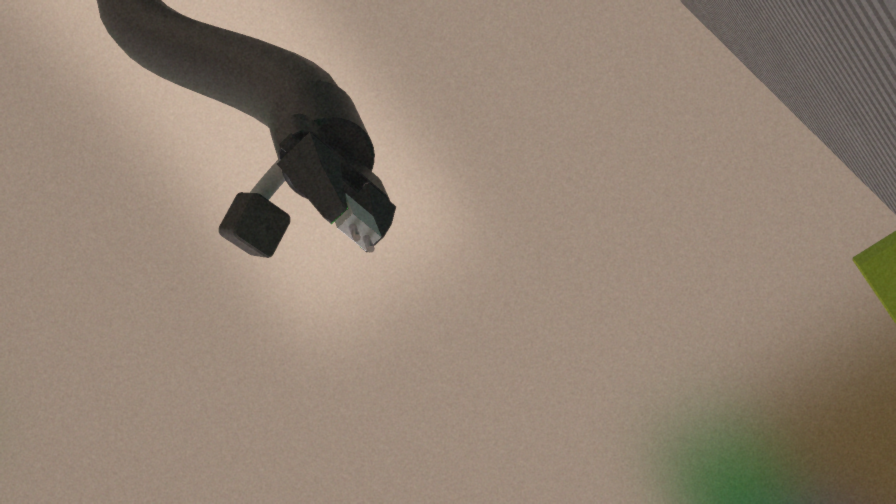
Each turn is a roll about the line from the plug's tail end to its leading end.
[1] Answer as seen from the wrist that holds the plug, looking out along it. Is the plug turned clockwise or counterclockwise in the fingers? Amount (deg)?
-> 0°
